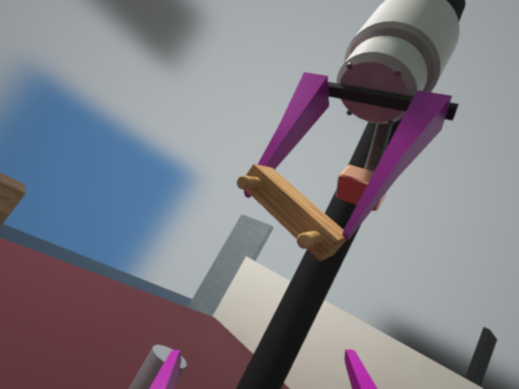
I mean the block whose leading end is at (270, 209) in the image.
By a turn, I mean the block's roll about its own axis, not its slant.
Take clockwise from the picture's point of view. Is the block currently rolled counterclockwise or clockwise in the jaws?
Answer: clockwise
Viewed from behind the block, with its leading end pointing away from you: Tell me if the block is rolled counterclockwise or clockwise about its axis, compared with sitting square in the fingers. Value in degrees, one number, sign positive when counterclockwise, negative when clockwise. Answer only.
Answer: 19.5
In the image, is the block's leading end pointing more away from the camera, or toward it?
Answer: toward
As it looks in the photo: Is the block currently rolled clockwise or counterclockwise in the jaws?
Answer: clockwise
